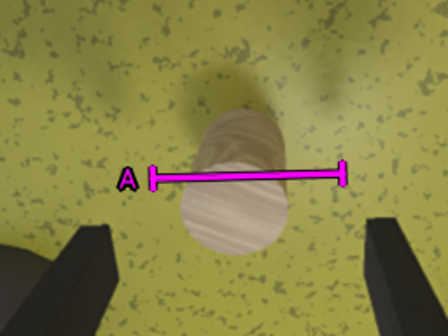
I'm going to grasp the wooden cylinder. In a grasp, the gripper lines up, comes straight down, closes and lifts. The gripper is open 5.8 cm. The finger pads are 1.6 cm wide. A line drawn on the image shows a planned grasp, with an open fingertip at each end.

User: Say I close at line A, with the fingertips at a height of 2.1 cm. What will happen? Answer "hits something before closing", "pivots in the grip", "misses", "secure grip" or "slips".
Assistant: secure grip
